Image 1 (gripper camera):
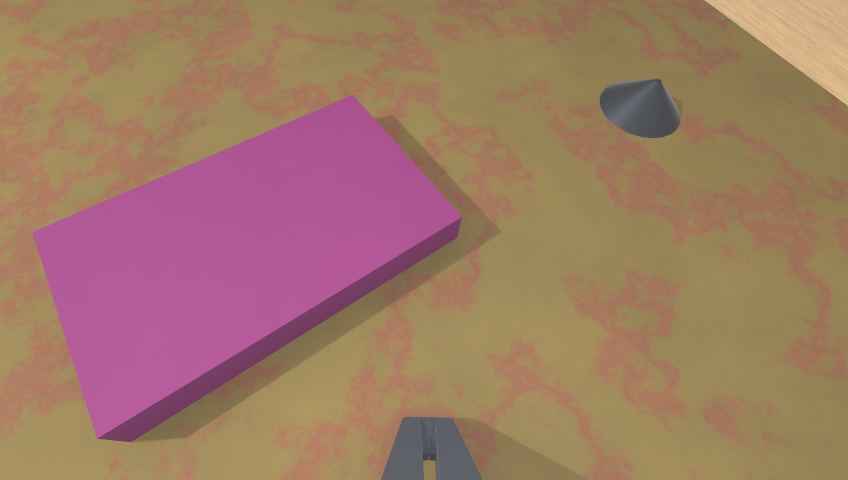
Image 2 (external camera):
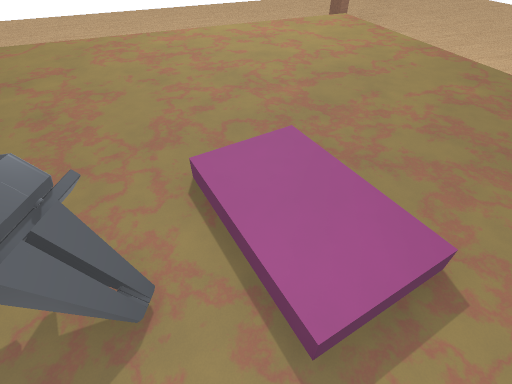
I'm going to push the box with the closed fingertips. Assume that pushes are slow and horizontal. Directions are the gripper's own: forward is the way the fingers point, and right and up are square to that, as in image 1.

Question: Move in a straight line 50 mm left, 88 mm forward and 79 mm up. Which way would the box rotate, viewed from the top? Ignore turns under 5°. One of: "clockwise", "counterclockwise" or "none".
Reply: counterclockwise
